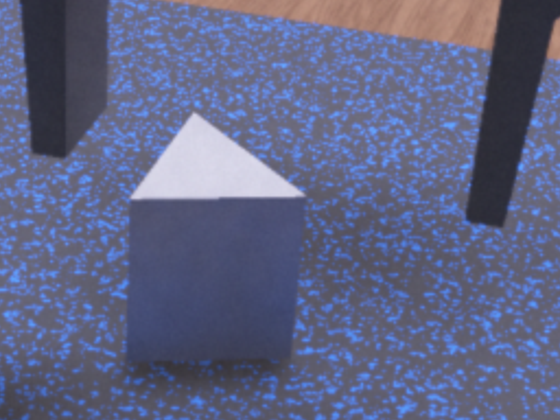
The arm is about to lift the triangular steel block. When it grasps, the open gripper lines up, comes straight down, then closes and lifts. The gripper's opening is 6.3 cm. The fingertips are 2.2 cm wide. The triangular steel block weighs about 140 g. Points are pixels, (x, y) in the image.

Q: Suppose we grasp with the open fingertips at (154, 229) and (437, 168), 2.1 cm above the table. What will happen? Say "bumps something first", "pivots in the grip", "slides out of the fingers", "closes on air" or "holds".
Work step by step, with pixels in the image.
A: Way in: a finger hits the triangular steel block at (150, 201).
Answer: bumps something first
